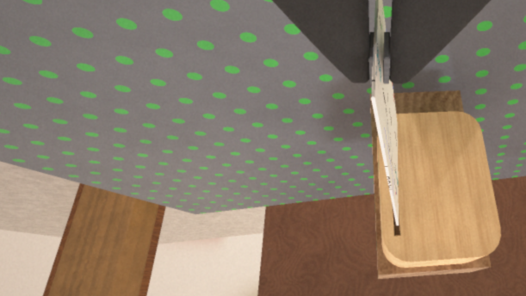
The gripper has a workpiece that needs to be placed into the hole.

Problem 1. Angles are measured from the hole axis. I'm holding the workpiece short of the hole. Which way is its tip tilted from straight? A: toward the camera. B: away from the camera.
A
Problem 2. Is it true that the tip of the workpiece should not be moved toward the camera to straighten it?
Yes
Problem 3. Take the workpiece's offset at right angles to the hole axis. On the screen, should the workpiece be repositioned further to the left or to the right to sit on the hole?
It should be repositioned further to the left.
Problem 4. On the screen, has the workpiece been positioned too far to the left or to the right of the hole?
It has been positioned too far to the right.
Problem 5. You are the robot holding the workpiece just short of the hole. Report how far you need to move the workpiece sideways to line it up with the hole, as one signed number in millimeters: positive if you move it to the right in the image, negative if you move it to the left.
-1 mm
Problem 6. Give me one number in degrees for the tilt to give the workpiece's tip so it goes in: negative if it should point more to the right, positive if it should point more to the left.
+8.3°
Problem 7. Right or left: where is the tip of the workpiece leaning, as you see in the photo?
right
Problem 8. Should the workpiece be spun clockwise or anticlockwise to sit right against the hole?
anticlockwise
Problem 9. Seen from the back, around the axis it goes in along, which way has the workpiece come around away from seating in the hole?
Clockwise
